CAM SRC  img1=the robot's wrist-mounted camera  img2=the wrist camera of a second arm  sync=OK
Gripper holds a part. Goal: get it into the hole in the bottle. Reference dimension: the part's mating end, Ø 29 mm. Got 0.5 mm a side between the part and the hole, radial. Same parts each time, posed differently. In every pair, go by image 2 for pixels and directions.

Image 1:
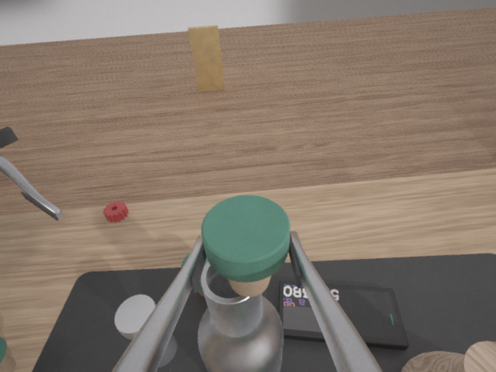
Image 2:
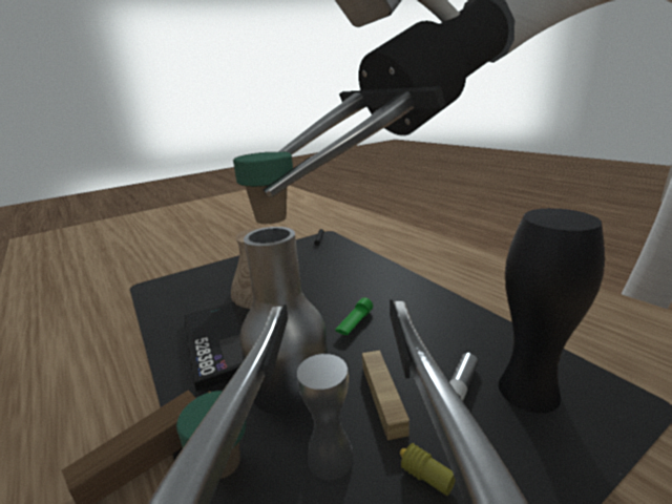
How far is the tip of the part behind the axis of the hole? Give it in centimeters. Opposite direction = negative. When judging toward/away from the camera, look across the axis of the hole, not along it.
1.3

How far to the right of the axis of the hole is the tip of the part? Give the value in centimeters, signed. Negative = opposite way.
0.3

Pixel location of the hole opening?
(269,235)

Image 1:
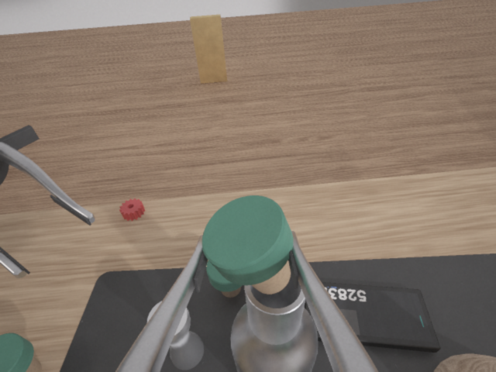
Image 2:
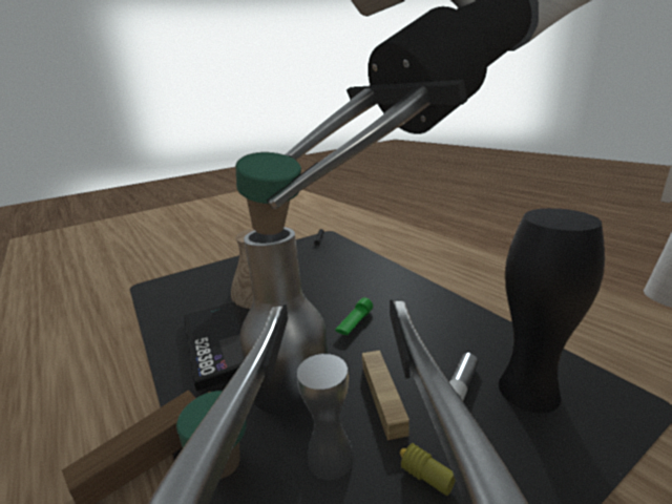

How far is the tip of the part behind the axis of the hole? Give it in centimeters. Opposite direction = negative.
-0.3

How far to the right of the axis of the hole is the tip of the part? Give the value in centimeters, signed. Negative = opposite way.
0.0

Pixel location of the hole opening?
(269,235)

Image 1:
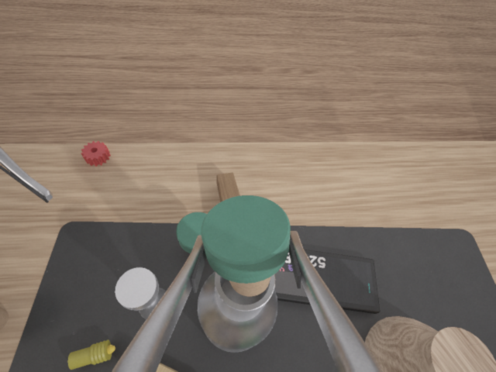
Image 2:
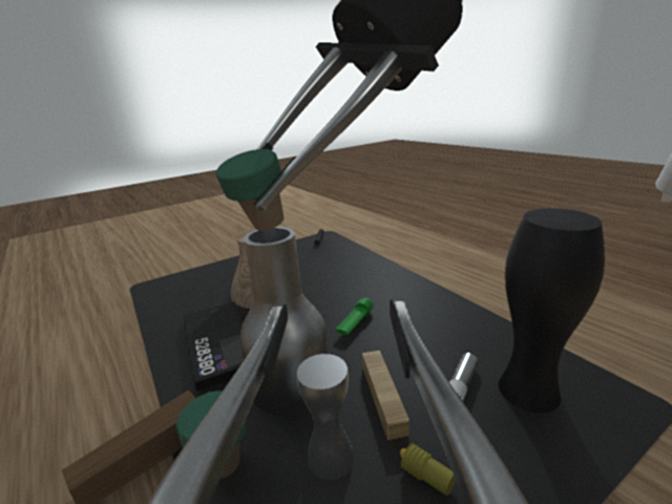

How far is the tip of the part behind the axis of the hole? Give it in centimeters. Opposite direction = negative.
0.3

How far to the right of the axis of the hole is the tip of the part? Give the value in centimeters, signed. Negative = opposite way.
0.1

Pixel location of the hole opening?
(269,235)
